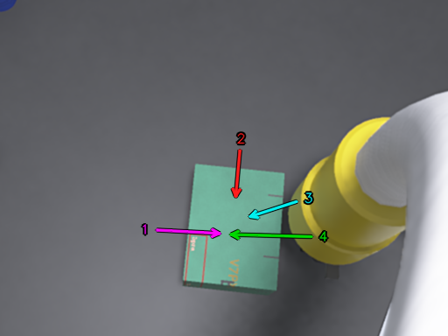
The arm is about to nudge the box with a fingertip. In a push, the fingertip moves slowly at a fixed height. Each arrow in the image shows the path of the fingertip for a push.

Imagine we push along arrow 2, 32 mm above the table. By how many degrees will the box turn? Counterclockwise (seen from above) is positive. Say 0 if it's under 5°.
0
